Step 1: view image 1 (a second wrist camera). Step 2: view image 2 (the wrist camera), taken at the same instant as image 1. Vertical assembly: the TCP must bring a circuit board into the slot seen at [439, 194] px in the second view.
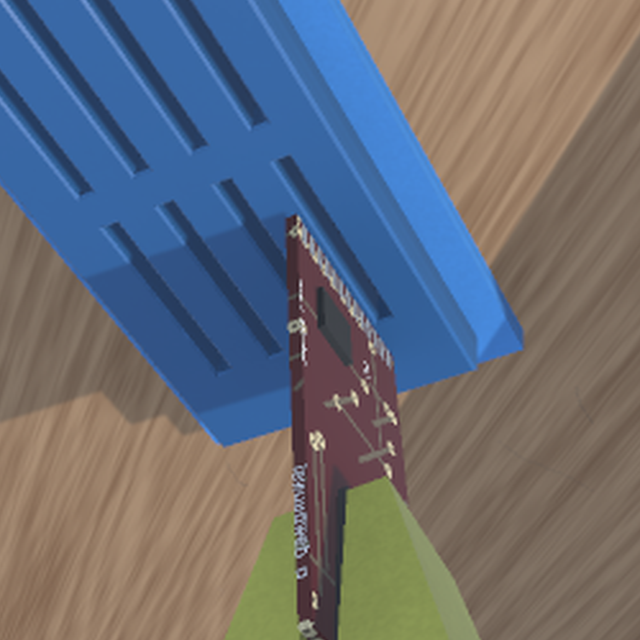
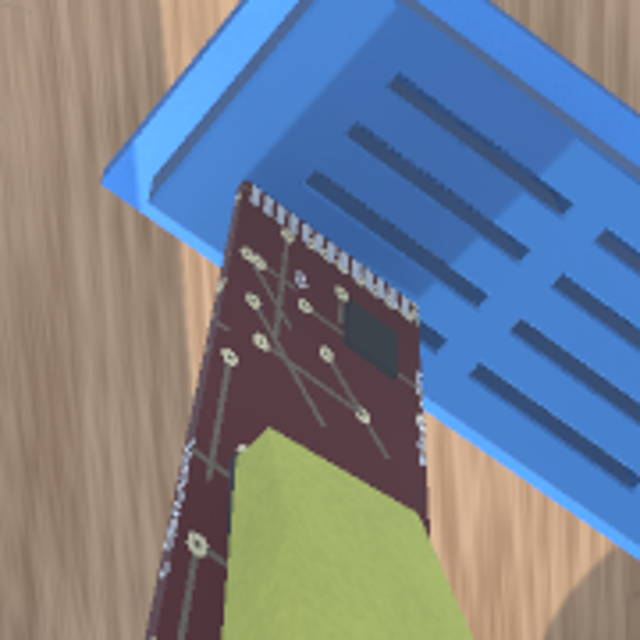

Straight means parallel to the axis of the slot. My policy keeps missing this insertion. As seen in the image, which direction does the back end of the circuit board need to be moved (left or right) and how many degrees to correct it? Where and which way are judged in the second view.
Right, 6 degrees
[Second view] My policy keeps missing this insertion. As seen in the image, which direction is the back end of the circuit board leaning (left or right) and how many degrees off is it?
Left, 6 degrees
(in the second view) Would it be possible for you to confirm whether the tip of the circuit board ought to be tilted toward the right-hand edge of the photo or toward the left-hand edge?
It ought to be tilted toward the left-hand edge.
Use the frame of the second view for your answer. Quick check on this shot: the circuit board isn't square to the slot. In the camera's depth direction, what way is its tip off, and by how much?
Toward the camera, 3°
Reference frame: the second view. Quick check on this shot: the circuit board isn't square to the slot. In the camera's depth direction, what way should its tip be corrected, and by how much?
Away from the camera, 3°
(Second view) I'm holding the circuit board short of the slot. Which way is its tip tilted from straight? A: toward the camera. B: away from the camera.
A
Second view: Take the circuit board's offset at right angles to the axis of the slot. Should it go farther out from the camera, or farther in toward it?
Farther in toward the camera, 4.2 mm.
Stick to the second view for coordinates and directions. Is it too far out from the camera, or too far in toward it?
Too far out from the camera, 4.2 mm.
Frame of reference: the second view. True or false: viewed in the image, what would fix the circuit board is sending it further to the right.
True
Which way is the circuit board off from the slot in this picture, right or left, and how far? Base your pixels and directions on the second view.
Left, 15.0 mm
